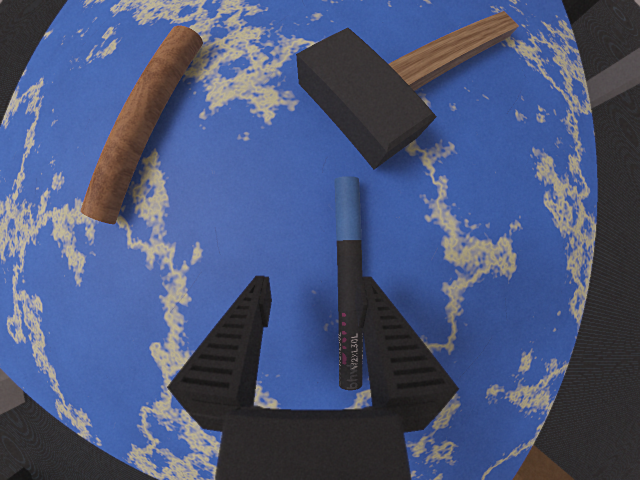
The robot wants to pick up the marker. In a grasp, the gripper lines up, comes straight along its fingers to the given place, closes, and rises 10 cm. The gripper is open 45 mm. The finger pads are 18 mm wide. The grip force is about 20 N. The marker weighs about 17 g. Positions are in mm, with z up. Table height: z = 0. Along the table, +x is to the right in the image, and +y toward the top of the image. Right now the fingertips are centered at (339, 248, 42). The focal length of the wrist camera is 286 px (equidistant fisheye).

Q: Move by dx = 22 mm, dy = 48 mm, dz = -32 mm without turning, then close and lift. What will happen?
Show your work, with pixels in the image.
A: Open fingertips: (313, 207) and (382, 208)
Their height above the table: 9 mm
Way in: clear.
The fingers overlap it by 15 mm from their tips.
Width at the pads: 16 mm
Once gripped, the pads press on it head-on.
Weight: about 17 g
Center of mass: (350, 286)
The pads can hold that.
Answer: It's held firmly, and lifts cleanly.

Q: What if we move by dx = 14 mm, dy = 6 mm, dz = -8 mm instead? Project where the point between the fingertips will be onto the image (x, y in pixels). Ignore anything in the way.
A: (339, 276)

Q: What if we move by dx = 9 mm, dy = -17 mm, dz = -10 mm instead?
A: (329, 316)

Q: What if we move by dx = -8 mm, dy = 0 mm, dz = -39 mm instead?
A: (301, 281)

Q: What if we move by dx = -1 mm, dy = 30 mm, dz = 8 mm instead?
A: (311, 231)
